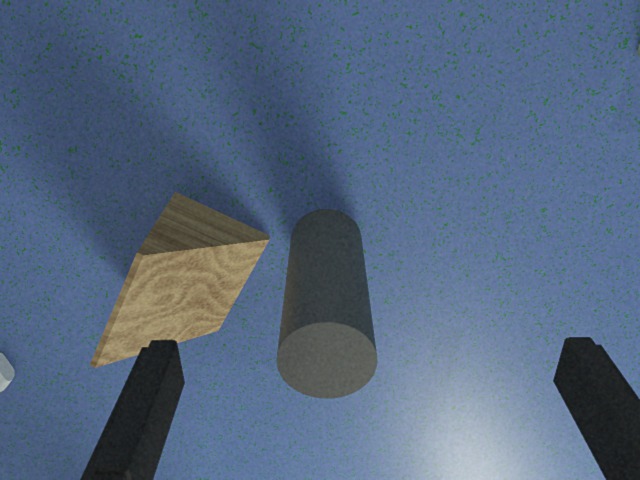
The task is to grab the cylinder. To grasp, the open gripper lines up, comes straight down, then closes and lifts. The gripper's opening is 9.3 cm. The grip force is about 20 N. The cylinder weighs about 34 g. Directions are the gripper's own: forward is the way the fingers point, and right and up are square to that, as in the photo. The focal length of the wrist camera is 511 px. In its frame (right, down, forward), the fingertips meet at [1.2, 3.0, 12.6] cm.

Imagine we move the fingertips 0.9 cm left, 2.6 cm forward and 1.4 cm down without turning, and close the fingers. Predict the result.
It's held firmly, and lifts cleanly.
